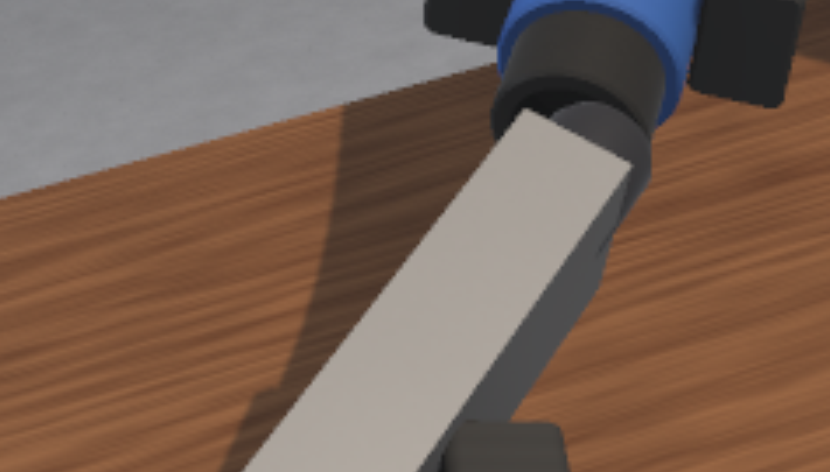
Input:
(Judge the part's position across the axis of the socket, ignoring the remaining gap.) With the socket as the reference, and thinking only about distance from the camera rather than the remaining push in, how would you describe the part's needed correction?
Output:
Further from the camera
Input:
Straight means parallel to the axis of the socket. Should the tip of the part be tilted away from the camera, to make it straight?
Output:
Yes
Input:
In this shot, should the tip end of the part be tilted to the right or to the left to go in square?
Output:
It should be tilted to the left.
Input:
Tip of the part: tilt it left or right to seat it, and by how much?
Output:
Left by 15.2°
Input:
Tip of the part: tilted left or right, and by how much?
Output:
Right by 15.2°
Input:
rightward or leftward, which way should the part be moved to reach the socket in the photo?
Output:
leftward
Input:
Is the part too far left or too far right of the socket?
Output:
right
